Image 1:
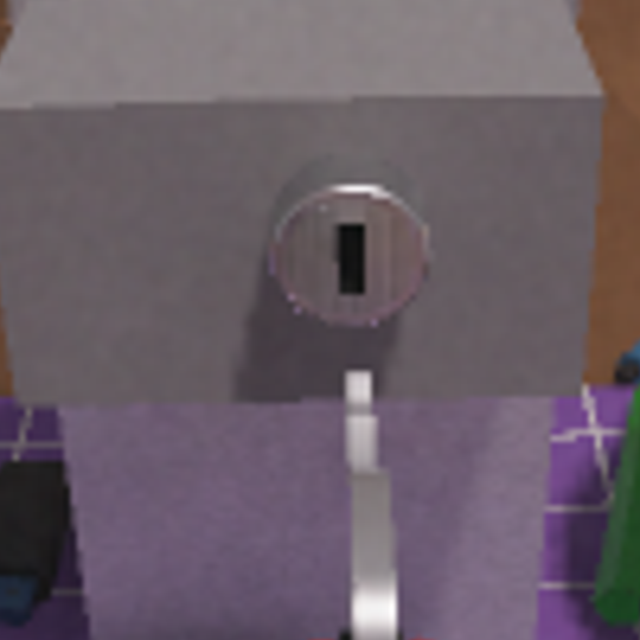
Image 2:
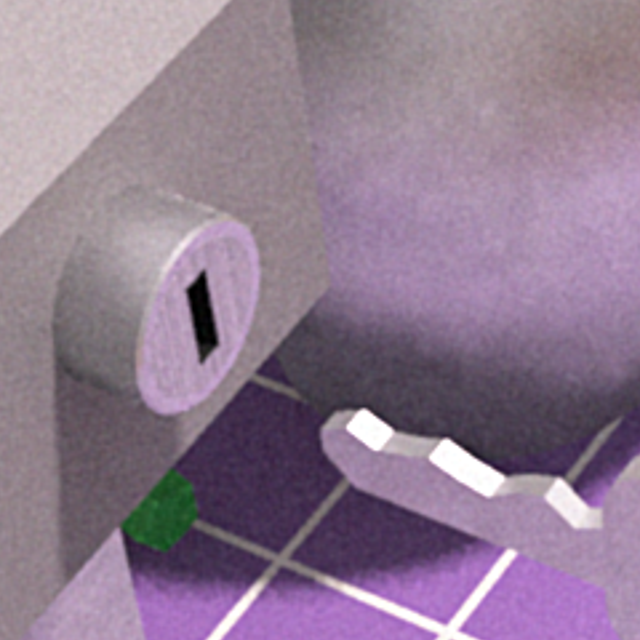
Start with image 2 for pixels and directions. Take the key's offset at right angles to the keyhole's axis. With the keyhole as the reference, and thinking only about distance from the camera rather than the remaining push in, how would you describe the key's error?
Further from the camera than the target
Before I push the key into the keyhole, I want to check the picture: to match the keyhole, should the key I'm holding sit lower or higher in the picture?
higher
